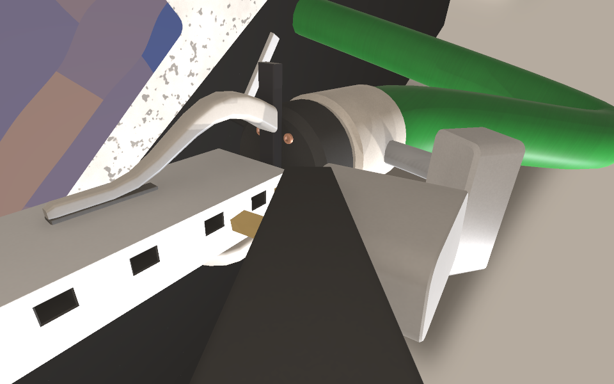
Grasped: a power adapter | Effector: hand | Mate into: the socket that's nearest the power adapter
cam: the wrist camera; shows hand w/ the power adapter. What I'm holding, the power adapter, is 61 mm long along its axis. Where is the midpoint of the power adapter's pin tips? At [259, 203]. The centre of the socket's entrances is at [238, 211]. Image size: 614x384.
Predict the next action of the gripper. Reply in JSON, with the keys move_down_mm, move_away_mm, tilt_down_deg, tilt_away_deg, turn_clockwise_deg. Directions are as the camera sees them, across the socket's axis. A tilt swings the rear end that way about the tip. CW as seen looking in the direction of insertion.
{"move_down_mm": 5.4, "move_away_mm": 3.9, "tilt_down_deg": 4, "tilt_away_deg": 1, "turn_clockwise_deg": 6}
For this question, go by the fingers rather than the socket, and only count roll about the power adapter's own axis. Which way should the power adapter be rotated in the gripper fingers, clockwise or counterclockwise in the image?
Clockwise
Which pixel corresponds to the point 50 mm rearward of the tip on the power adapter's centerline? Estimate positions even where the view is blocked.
[404, 247]
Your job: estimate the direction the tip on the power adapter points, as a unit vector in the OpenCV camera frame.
[-0.84, -0.22, 0.49]
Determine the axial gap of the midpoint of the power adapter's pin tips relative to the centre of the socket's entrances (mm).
10.3 mm
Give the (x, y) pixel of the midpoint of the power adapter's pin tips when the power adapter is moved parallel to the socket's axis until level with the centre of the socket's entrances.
[237, 194]
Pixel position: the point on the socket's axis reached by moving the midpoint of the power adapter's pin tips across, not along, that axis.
[259, 220]
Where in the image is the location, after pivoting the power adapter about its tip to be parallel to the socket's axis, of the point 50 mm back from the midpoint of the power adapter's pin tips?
[401, 260]
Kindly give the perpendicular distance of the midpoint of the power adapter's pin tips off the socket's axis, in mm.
6.6 mm
